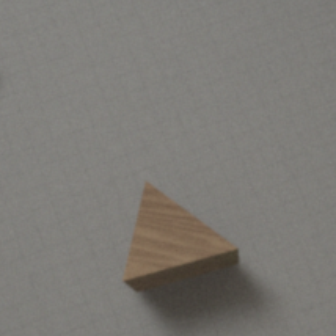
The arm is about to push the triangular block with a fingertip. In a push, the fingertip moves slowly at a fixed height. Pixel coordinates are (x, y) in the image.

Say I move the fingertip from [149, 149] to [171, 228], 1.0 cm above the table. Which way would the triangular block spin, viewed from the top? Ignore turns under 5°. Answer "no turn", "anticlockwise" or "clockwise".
anticlockwise
